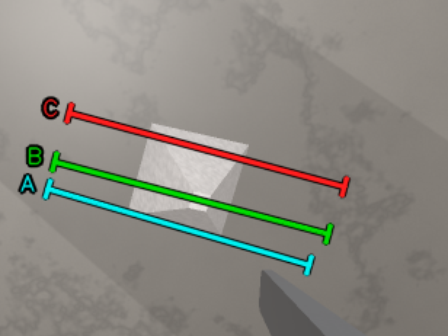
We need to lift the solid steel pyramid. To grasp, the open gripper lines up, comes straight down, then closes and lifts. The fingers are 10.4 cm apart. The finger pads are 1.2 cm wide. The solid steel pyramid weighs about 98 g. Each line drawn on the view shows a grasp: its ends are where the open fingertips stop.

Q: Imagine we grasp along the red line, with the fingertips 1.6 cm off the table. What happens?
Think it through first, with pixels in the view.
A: Open fingertips: [69, 113] and [344, 186]
Way in: clear.
Between the pads: nothing. They close 0.4 cm to the side of it.
Answer: The fingers miss it, and close on air.
